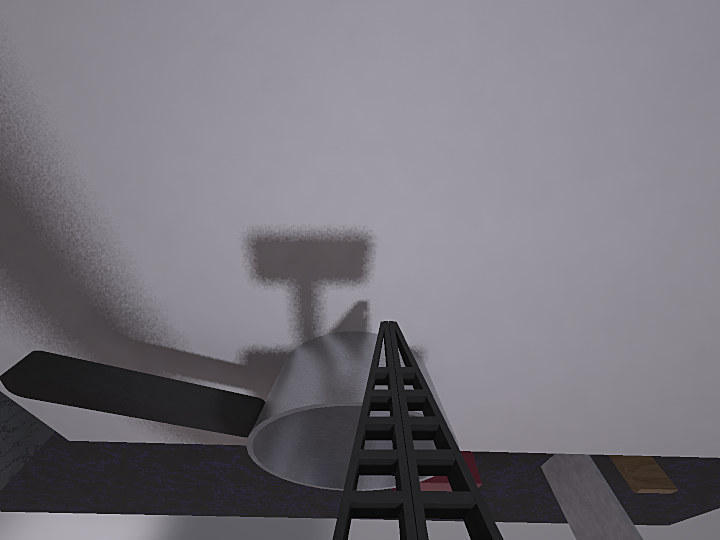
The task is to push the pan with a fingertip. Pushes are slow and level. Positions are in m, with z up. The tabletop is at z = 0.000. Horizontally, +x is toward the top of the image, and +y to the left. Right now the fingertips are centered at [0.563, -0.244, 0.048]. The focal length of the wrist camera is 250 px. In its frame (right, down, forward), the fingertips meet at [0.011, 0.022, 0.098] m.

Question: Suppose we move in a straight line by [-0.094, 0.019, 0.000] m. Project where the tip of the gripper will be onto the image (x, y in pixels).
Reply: [346, 433]

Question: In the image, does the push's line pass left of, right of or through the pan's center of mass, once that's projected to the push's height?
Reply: Through it

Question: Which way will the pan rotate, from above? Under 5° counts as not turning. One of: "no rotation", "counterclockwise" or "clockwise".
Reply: no rotation

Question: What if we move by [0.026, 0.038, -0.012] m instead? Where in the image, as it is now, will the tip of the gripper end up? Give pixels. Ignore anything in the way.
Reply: [287, 251]

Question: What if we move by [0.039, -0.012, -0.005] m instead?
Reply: [431, 228]

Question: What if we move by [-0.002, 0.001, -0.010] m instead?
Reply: [384, 311]

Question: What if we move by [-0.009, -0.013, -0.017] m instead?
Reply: [411, 311]

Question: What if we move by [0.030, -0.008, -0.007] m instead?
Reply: [416, 249]

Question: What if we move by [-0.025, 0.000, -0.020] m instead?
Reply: [381, 330]

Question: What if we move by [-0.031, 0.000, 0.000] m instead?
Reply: [384, 372]
